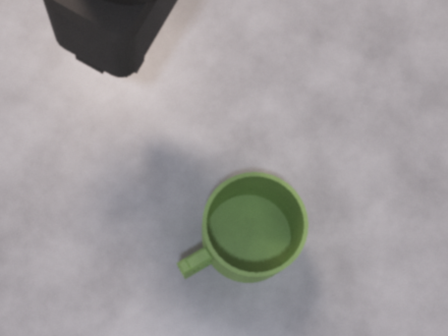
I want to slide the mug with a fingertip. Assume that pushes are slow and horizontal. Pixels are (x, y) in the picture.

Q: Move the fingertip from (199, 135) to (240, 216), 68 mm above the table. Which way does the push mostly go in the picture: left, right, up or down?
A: down

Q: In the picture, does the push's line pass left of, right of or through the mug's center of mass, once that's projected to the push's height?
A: Through it

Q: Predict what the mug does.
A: It slides along with almost no turn.
